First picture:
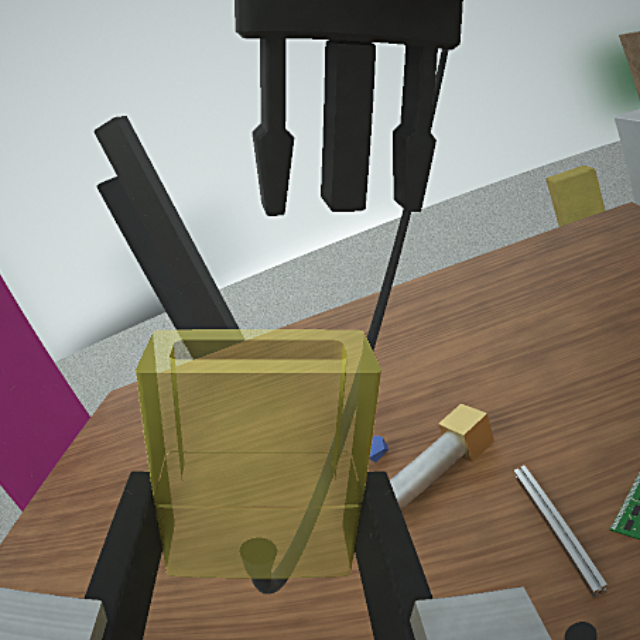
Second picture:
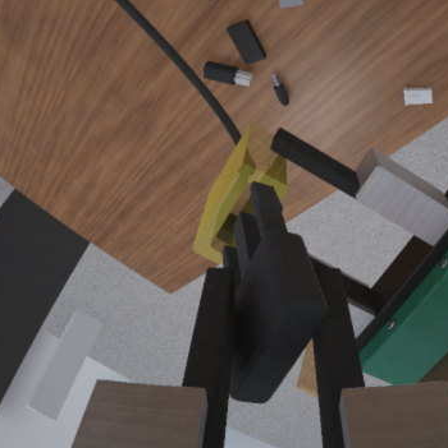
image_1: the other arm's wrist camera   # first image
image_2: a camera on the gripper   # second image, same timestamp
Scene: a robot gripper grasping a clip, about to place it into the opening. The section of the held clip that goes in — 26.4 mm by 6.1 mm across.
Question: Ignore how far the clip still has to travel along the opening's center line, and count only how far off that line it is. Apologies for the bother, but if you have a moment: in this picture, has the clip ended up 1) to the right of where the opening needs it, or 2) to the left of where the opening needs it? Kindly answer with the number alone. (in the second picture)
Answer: 1

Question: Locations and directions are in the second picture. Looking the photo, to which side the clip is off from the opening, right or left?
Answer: Right

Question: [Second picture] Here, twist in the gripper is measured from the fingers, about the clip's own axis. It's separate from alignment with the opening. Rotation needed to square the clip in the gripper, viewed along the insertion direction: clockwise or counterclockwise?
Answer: Counterclockwise

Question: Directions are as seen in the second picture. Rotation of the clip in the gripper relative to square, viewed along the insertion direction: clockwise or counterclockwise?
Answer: Clockwise

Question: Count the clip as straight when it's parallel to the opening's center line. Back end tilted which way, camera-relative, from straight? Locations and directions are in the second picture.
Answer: Away from the camera.

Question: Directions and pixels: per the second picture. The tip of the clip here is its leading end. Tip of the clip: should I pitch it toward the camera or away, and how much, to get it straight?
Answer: Away, 5°

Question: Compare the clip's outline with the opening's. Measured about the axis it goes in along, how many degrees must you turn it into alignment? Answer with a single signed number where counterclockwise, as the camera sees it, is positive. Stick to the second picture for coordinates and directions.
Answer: -8 degrees

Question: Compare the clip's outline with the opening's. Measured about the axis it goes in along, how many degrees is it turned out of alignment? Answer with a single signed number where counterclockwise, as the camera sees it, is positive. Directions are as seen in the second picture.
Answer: +8 degrees

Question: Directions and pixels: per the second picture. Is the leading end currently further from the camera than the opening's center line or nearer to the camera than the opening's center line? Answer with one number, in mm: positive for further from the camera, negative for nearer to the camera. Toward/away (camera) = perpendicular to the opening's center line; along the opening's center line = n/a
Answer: -12.5

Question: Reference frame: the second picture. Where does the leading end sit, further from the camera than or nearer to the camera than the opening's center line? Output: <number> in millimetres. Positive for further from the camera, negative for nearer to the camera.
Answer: -12.5

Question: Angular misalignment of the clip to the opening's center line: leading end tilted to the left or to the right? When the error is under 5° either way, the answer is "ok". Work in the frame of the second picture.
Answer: left
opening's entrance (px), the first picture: (258, 349)
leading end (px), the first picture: (342, 205)
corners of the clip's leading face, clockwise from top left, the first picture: (260, 202), (407, 198), (422, 211), (266, 216)
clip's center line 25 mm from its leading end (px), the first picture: (350, 38)
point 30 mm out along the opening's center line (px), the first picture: (258, 156)
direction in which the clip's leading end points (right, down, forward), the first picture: [0.01, 0.80, 0.60]
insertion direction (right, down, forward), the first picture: [0.00, 0.90, 0.43]
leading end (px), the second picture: (247, 220)
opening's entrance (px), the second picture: (238, 220)
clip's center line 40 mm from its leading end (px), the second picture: (269, 331)
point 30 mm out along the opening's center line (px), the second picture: (230, 273)
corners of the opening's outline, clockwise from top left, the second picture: (249, 180), (270, 191), (228, 256), (208, 246)
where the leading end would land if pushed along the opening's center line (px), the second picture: (251, 186)
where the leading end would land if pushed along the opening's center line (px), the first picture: (334, 343)

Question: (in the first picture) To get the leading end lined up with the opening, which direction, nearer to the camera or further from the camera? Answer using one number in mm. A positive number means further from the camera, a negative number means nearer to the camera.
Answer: -3.3
